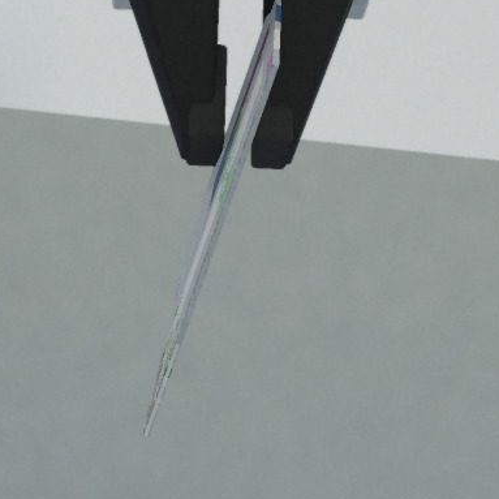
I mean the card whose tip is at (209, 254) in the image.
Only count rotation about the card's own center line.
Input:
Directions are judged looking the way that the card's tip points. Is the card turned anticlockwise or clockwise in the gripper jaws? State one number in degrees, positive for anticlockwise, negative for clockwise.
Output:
+16
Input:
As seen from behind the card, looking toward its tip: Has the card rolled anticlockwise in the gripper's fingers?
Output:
Yes
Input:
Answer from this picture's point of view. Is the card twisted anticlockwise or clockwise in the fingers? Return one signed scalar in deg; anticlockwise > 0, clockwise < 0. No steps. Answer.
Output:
-16
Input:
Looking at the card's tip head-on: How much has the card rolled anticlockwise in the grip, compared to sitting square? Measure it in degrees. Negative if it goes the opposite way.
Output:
-16
